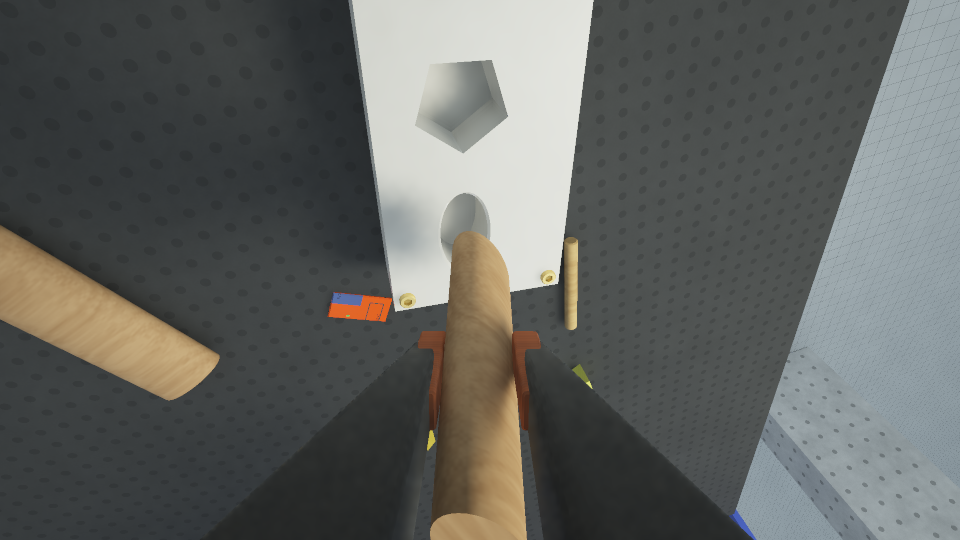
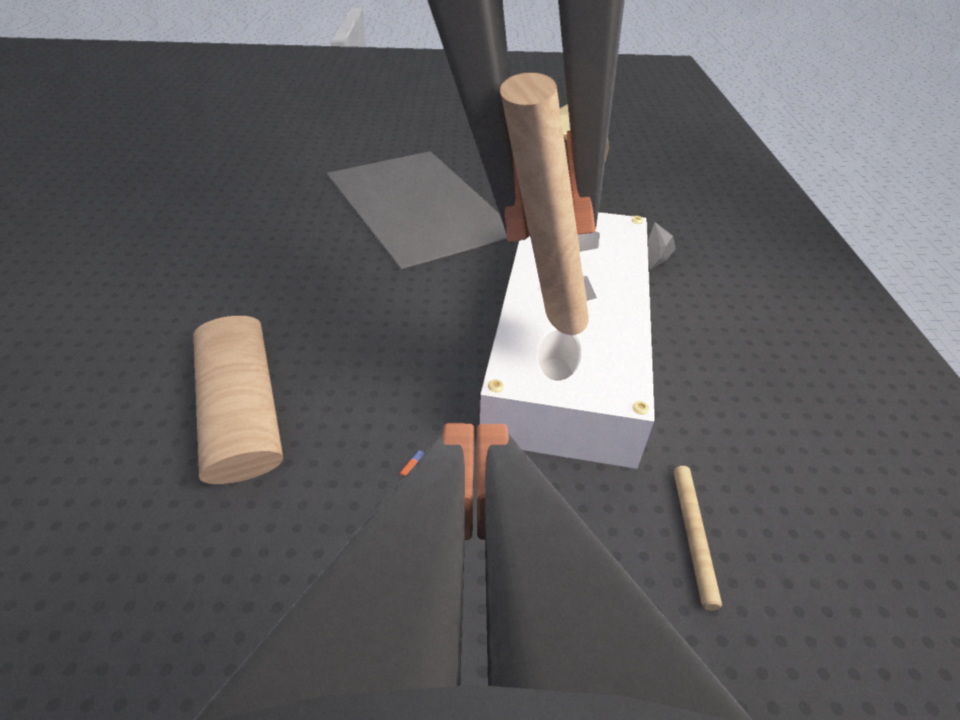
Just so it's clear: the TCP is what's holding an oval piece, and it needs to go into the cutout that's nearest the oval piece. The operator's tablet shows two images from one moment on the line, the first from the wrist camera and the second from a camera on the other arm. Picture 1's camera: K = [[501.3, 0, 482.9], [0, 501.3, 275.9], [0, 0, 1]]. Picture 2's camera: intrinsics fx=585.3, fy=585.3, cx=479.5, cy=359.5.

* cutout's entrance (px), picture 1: (464, 234)
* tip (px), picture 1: (481, 269)
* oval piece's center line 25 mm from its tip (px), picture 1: (481, 318)
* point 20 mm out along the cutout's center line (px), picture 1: (477, 264)
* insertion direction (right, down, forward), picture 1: [-0.26, -0.60, 0.76]
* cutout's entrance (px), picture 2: (558, 352)
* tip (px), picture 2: (566, 311)
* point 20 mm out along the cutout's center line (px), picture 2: (564, 319)
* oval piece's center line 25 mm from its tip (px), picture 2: (557, 263)
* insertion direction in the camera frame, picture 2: [-0.03, 0.72, 0.69]
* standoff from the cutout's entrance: 23.8 mm
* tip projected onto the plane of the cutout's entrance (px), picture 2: (559, 351)
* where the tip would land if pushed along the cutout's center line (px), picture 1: (465, 233)

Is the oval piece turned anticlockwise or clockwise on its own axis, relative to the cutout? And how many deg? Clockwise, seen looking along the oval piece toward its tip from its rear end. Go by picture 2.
20° anticlockwise

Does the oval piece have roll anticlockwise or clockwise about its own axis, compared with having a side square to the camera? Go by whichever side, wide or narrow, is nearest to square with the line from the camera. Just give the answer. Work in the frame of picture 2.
anticlockwise

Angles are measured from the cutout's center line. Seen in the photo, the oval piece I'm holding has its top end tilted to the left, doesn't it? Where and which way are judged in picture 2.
Yes

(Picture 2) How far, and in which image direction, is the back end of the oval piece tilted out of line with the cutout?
15° to the left

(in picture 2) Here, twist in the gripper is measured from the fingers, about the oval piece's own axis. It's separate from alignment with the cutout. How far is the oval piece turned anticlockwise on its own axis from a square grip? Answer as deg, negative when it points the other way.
+20

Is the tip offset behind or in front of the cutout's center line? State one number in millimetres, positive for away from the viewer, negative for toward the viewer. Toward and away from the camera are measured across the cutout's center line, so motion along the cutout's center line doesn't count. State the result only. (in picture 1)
-0.5
